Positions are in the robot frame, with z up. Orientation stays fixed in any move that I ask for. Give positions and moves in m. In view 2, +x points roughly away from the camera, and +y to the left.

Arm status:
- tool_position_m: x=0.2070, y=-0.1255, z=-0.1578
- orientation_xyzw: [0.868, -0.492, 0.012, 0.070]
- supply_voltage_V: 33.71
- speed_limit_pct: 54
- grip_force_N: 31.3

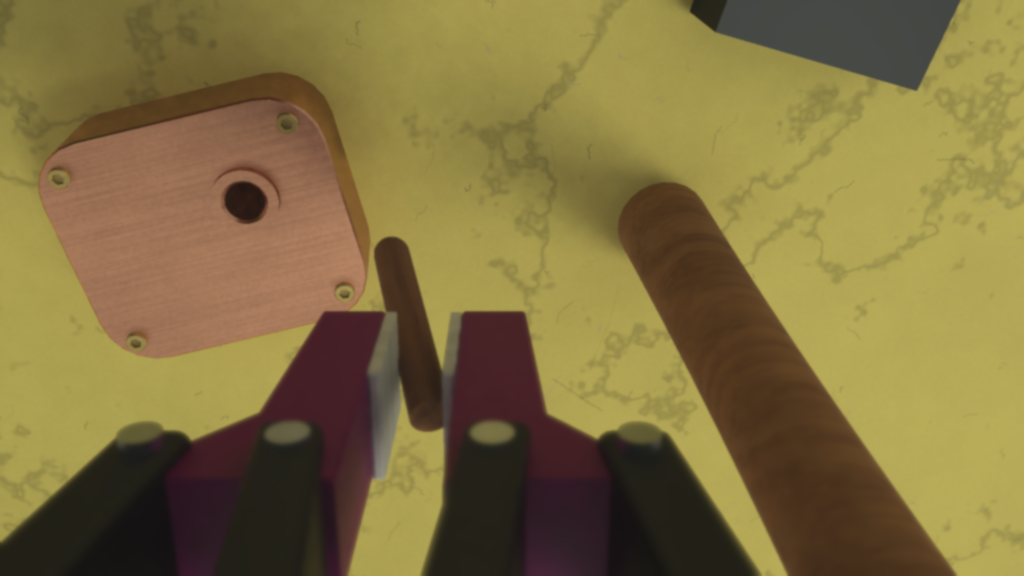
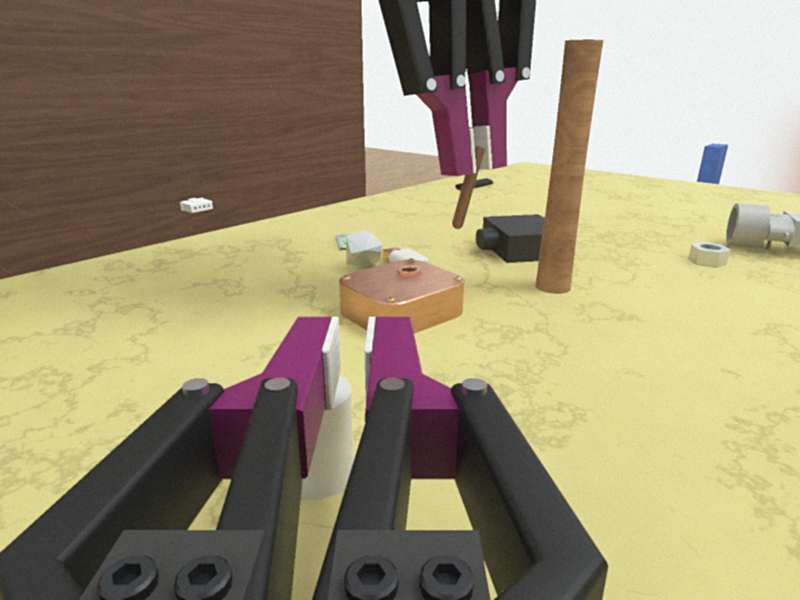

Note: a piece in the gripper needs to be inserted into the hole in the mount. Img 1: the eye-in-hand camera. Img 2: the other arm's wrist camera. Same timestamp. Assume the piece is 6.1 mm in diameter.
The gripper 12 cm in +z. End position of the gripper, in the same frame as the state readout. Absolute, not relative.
x=0.2070, y=-0.1255, z=-0.0378

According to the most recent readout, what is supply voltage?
33.71 V
